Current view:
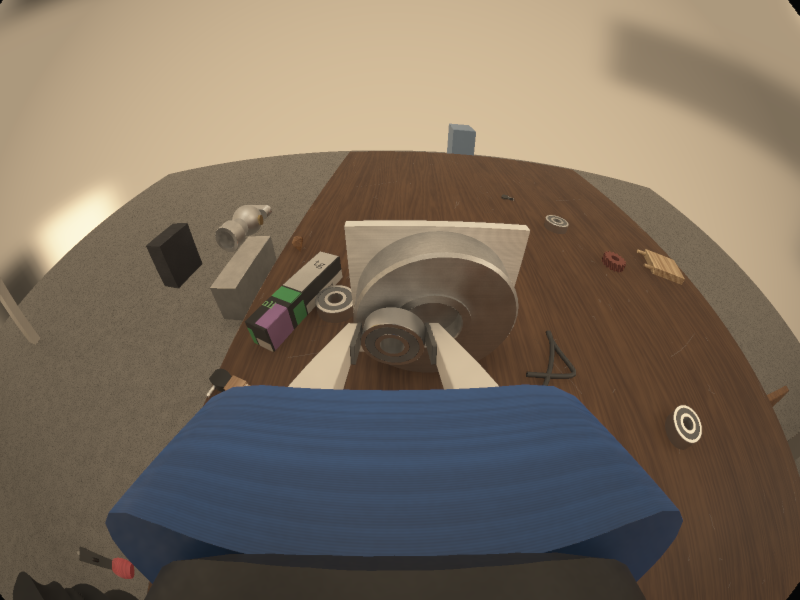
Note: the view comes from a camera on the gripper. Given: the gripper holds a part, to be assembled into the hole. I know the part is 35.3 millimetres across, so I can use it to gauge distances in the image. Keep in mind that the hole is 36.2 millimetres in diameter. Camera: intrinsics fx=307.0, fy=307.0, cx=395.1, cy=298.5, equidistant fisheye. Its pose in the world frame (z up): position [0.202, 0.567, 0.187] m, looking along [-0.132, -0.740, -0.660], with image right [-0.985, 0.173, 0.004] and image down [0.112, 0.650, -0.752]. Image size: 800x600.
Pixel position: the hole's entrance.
(431, 326)
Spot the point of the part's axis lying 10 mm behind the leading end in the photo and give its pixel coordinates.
(392, 343)
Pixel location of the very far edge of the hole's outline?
(431, 346)
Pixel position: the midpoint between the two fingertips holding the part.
(393, 330)
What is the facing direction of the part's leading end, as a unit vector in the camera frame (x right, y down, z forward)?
[0.11, -0.66, 0.74]
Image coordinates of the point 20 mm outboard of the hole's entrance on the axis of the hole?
(434, 354)
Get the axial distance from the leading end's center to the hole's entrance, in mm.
2.3
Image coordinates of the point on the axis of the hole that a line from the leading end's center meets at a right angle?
(431, 329)
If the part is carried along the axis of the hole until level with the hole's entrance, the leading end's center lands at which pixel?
(394, 327)
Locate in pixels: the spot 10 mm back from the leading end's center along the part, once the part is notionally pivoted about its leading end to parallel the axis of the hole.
(394, 343)
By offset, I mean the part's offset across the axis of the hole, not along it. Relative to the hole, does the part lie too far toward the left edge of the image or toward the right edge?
It lies too far toward the left edge.
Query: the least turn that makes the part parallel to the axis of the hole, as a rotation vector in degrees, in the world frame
[0, 0, 7]
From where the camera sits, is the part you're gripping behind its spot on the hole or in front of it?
In front
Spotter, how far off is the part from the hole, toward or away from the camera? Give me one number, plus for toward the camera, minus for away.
+1.9 mm
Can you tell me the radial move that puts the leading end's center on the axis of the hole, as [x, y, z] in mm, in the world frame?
[-20.8, 3.5, -0.1]
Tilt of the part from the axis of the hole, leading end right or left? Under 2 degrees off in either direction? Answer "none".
Right
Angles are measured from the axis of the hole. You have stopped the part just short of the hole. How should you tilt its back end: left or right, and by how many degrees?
Right, 7°
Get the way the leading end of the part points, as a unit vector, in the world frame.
[-0.28, -0.96, 0.01]
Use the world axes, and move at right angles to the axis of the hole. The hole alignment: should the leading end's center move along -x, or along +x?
-x
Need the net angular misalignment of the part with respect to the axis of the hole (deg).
7
